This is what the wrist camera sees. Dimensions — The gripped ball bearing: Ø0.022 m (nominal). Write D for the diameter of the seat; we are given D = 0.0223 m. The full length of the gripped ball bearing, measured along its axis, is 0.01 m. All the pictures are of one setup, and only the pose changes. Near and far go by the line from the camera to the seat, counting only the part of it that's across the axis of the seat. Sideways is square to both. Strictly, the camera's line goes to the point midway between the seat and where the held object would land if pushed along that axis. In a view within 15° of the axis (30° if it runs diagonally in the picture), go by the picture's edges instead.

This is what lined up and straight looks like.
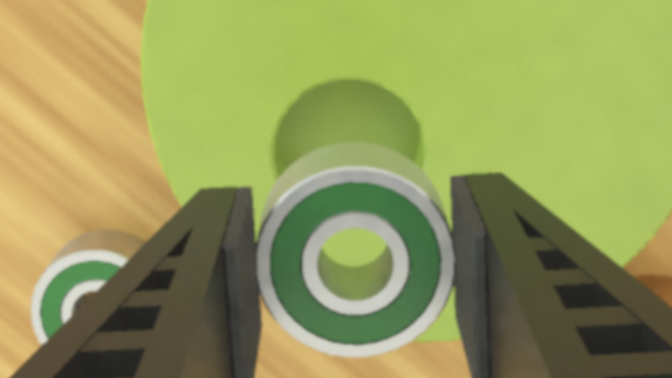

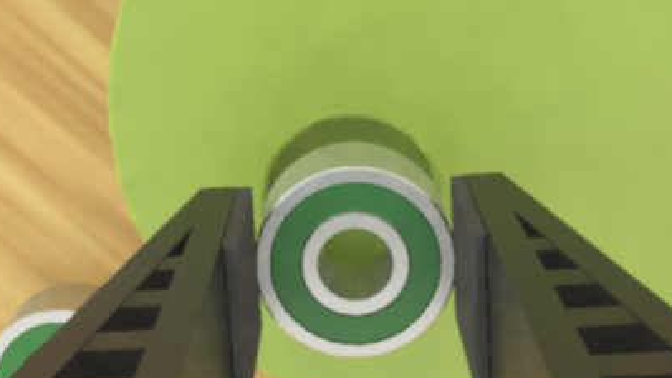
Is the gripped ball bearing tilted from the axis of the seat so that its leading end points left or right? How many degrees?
0°

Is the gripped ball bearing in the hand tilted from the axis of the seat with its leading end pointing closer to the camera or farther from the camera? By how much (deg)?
0°

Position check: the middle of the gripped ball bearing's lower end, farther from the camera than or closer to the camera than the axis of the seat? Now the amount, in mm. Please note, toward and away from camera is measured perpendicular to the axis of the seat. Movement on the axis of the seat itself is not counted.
0 mm
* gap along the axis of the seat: 10 mm

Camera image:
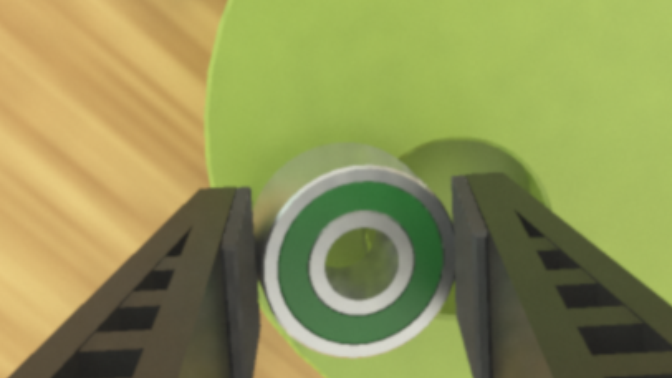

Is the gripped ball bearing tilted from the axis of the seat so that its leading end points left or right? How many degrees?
10° left

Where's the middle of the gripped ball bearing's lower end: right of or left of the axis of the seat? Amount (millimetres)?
13 mm left

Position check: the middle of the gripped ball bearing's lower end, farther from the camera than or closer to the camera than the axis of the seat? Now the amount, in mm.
5 mm closer
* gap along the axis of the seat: 4 mm

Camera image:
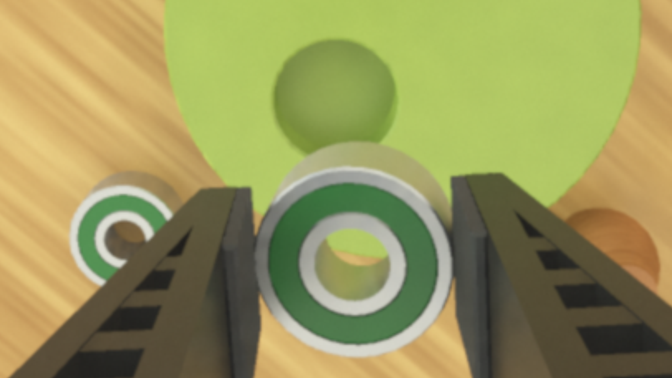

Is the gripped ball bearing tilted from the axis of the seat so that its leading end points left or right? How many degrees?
7° right

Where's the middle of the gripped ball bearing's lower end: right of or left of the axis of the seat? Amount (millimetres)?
3 mm right

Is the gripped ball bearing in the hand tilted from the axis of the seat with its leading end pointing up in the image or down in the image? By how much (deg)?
1° up

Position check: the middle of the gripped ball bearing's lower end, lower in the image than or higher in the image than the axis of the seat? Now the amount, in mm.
0 mm

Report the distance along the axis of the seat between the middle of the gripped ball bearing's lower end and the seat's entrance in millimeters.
Hard to tell when looking along the axis: roughly 55 to 76 mm. A side view would settle it.

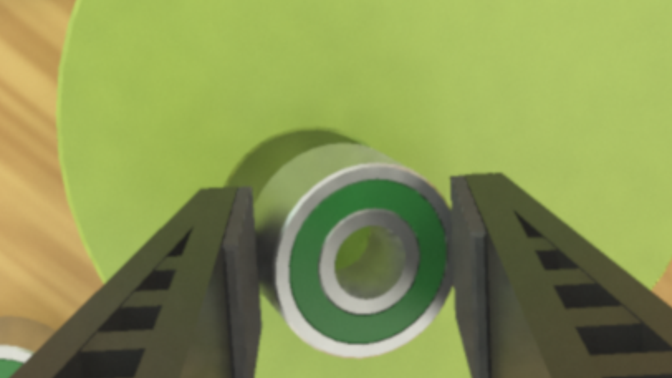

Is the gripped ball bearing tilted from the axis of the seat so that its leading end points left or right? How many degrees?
10° left

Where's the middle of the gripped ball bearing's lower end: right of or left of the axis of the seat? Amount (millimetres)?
2 mm right
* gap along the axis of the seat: 9 mm

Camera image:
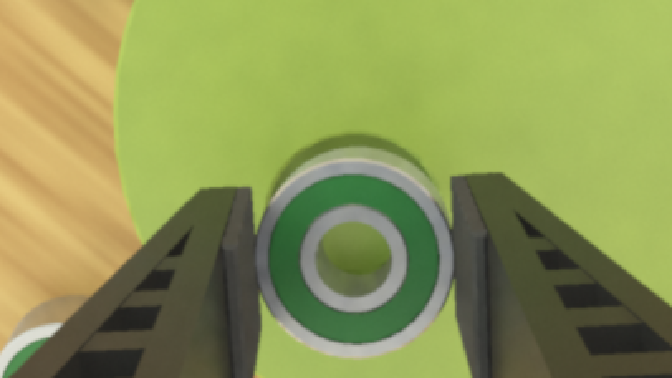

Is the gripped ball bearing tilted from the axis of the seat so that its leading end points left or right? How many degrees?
5° right

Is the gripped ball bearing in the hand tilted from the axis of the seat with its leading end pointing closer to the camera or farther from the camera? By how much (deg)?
9° farther

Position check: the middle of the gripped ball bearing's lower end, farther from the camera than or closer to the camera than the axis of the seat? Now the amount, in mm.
2 mm closer
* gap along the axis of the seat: 13 mm

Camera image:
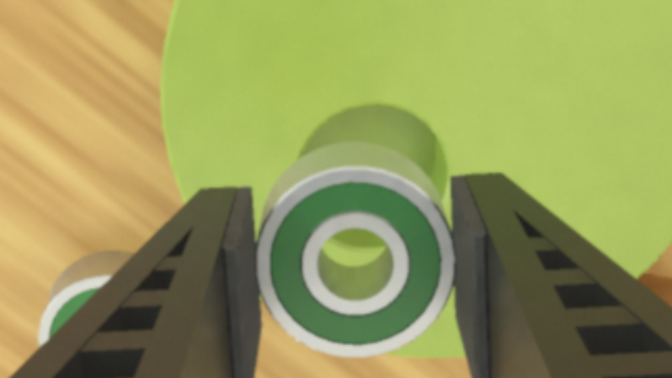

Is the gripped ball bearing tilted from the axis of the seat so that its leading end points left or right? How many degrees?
4° right

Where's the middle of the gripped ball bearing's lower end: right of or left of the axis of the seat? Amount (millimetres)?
5 mm left

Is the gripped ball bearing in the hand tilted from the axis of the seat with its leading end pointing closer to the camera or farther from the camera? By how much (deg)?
5° farther

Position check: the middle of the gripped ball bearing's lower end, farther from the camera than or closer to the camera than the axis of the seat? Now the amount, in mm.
7 mm closer
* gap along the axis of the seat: 32 mm

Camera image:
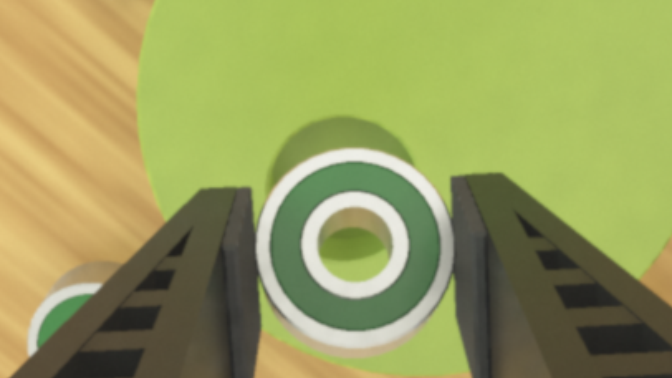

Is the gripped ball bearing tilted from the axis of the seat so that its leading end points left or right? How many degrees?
1° left

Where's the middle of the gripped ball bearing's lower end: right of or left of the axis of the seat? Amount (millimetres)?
1 mm right

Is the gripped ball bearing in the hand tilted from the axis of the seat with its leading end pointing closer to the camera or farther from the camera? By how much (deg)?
31° farther

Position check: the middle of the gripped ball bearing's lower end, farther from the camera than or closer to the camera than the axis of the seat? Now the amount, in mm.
2 mm closer
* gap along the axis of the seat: 35 mm
